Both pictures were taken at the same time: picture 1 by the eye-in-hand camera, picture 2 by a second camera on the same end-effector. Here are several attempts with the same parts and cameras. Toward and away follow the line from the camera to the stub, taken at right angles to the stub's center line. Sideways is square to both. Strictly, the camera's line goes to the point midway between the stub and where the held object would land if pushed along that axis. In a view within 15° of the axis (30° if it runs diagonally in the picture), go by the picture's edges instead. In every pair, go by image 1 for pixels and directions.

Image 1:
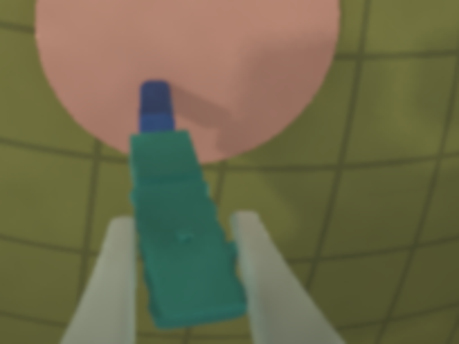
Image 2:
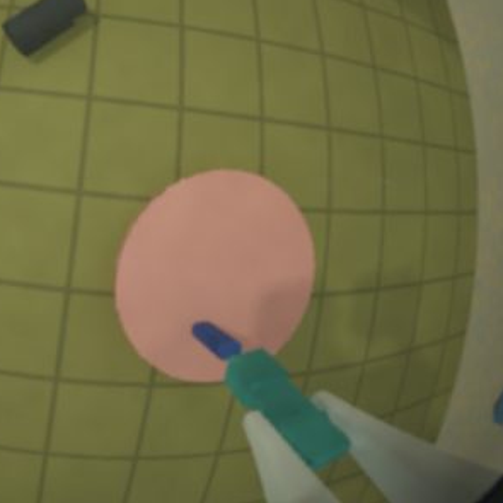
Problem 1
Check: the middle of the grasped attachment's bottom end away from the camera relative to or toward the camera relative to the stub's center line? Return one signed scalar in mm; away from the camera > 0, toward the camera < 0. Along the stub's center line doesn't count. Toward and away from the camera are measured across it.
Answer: +1.6
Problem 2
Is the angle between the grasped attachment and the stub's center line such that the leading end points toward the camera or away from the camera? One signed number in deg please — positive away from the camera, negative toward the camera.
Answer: -17
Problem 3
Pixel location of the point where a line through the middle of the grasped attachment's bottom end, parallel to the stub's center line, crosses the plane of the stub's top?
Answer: [157, 132]
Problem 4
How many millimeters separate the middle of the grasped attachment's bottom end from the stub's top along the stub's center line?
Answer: 10.3 mm

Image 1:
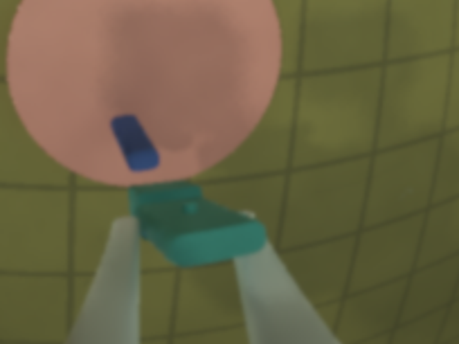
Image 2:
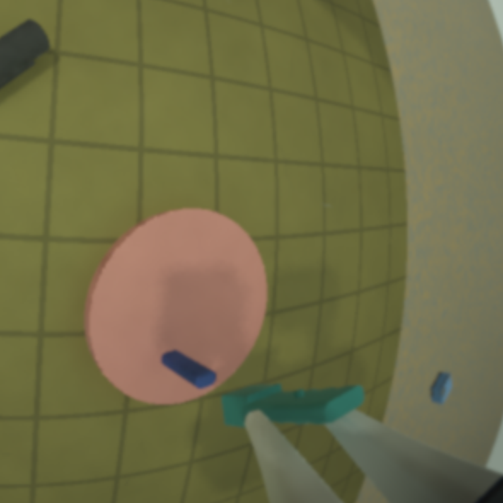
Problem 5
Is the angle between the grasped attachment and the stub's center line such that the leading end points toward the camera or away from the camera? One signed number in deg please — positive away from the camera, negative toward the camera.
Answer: +20
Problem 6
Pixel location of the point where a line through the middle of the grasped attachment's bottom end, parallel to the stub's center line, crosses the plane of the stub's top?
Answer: [137, 164]
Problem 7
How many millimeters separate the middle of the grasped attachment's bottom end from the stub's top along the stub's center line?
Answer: 24.2 mm

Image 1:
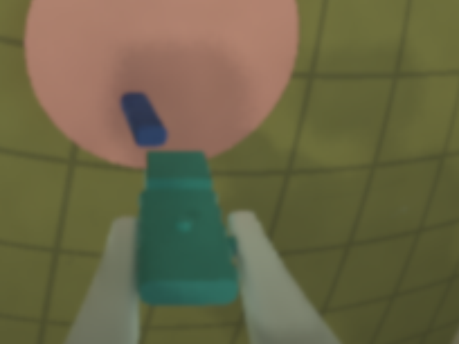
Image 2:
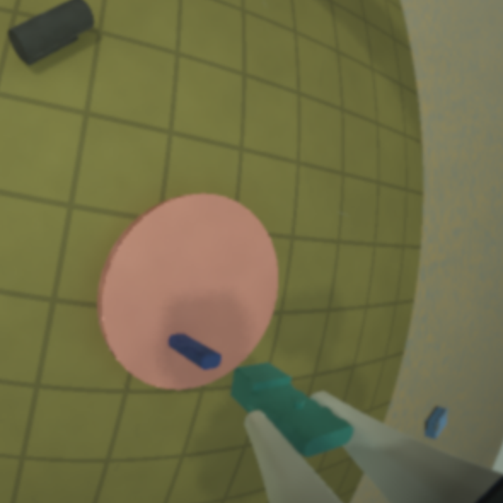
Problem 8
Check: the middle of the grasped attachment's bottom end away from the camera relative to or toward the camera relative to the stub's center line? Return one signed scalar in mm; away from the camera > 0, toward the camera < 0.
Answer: -0.4
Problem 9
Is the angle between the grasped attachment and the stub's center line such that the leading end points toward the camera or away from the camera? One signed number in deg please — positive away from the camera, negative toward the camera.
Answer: +5
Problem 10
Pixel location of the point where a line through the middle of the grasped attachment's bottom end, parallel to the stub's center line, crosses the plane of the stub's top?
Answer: [155, 134]
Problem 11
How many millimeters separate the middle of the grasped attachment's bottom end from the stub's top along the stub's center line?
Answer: 23.8 mm

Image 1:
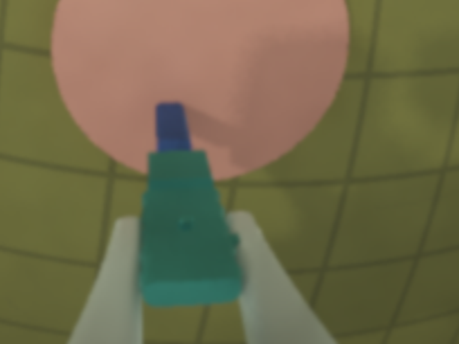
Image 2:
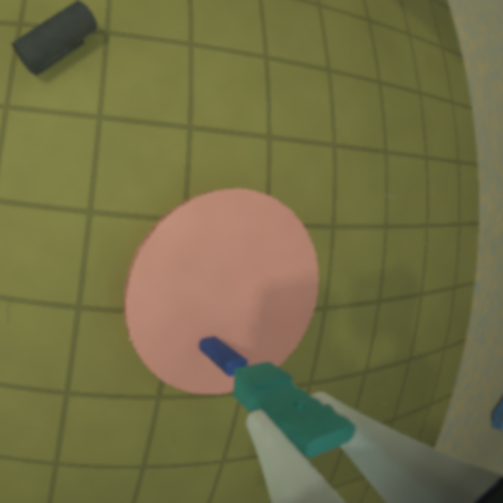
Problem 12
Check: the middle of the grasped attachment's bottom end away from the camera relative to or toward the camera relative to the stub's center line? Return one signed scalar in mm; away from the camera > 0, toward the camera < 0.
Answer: 0.0
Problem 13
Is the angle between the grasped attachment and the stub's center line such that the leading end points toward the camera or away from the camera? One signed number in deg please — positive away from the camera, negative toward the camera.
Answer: 0
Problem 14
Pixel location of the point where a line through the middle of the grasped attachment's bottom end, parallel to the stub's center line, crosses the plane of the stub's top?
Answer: [174, 151]
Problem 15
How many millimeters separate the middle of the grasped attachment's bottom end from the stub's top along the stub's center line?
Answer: 11.6 mm

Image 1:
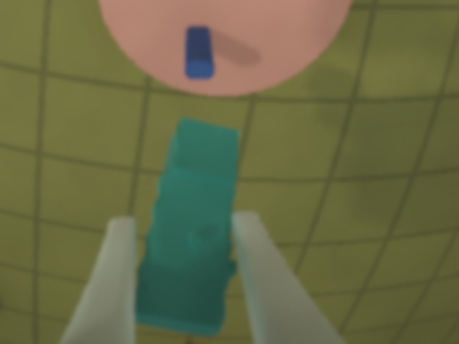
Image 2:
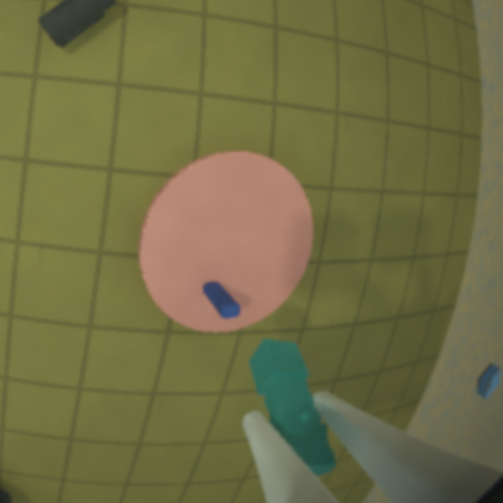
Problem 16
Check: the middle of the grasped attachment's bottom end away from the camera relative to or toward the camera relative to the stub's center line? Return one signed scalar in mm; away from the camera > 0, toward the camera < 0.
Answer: -3.4
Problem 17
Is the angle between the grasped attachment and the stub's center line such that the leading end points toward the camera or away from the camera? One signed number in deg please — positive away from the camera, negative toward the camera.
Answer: -14
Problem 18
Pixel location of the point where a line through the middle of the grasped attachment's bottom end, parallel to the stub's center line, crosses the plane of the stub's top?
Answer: [199, 61]
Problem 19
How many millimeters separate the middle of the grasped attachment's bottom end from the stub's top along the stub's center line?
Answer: 44.3 mm

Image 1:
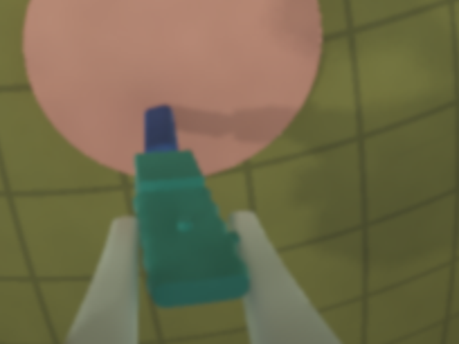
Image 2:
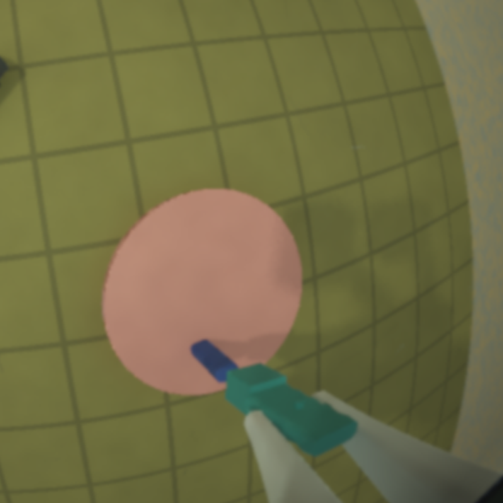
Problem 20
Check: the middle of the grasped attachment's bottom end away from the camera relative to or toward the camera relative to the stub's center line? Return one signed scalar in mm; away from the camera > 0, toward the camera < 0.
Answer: -2.4
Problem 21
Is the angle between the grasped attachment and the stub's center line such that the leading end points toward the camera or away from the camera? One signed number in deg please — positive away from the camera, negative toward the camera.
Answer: +1
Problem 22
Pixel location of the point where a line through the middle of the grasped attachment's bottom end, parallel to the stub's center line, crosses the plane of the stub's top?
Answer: [161, 149]
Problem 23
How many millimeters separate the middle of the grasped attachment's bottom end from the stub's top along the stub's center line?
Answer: 13.0 mm
